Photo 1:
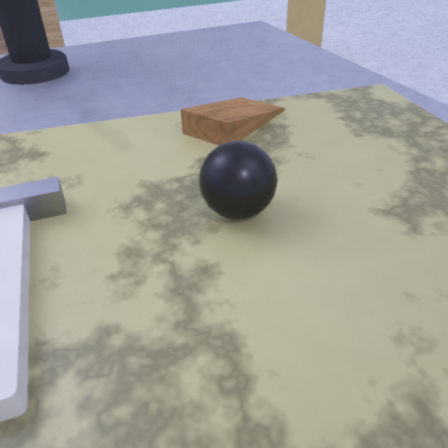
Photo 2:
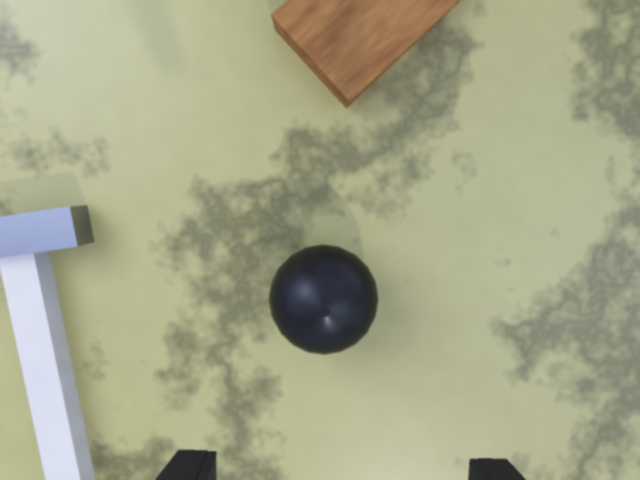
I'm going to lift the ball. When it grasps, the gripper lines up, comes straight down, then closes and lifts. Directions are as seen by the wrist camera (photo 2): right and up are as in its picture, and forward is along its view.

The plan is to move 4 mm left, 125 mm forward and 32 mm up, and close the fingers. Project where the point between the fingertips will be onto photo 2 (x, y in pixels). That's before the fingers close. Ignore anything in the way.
(325, 301)

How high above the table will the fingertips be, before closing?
24 mm

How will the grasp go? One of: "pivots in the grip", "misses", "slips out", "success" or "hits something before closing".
success

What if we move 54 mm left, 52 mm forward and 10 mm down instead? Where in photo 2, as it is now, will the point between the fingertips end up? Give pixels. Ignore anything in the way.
(193, 435)

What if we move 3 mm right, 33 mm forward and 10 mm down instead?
(347, 456)

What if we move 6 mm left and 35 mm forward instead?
(319, 426)

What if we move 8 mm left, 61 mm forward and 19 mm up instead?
(316, 355)
